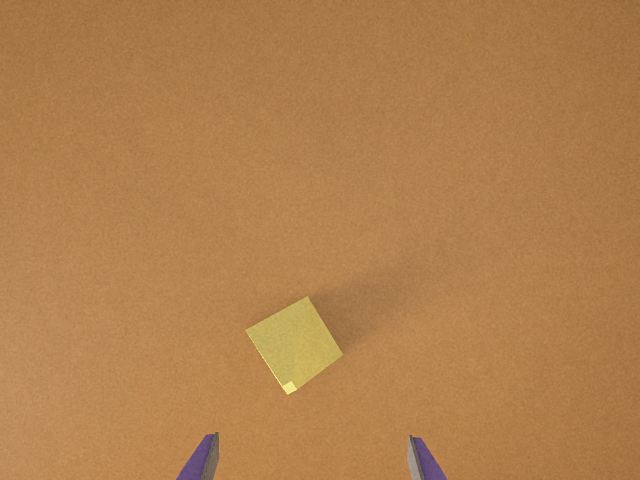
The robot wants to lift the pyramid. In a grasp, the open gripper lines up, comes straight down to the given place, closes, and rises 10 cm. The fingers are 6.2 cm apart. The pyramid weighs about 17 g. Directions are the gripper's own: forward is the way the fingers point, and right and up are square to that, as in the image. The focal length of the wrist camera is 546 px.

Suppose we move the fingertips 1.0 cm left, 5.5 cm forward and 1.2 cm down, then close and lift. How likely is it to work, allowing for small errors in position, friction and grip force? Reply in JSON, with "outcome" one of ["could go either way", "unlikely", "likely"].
{"outcome": "unlikely"}

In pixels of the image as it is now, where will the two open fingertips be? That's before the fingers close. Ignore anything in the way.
[219, 392] and [363, 395]

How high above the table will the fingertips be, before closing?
2.9 cm
